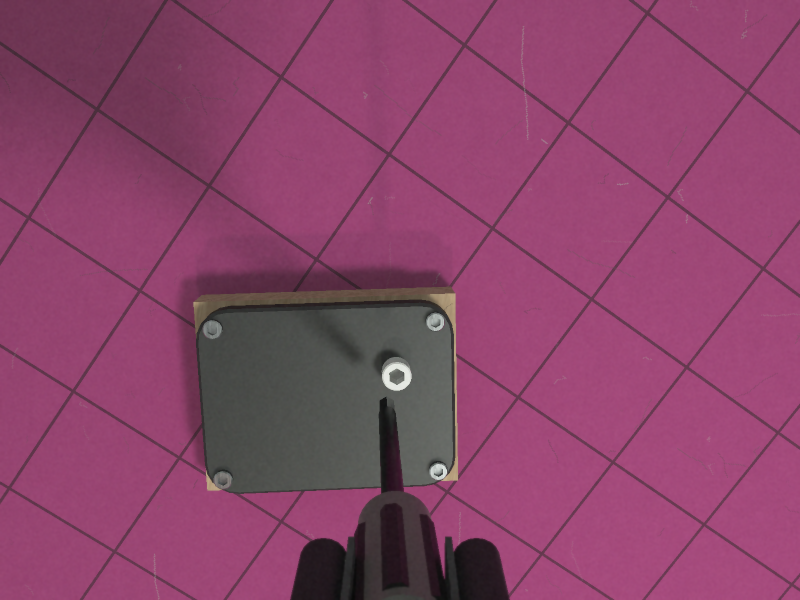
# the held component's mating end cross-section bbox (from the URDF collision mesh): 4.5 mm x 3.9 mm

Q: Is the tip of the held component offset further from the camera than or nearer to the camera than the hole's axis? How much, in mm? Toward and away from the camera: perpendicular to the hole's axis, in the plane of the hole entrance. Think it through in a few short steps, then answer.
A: Tip at [386, 404], hole at [396, 376]
Gap along the axis ≈ 14.1 mm
Pushed straight in, it lands at [385, 389]
Its miss has a component of 11.2 px further from the camera
Scale that way ≈ 3.36 px/mm
Offset = 11.2 / 3.36 = 3.3 mm
Final answer: 3.3 mm further

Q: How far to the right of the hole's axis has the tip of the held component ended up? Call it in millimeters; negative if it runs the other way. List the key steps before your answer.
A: Tip at [386, 404], hole at [396, 376]
Gap along the axis ≈ 14.1 mm
Pushed straight in, it lands at [385, 389]
Its miss has a component of 12.5 px to the left
Scale that way ≈ 3.48 px/mm
Offset = 12.5 / 3.48 = 3.6 mm
Final answer: -3.6

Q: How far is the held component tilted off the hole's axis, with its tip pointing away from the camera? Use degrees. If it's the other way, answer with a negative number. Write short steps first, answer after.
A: Tip at [386, 404]
50 mm back along its center line: [391, 469]
If it were straight, that would be at [391, 476]
The difference has a component of 7.9 px nearer to the camera
At about 4.52 px/mm, that's 7.9 / 4.52 = 1.7 mm
Its tail end leans asin(1.7 / 50) = 2° that way, so its tip points further from the camera
Final answer: 2
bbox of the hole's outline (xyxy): [389, 368, 404, 384]
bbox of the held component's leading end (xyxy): [379, 396, 393, 411]
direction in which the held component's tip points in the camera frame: [-0.04, -0.14, 0.99]
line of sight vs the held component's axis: 16°
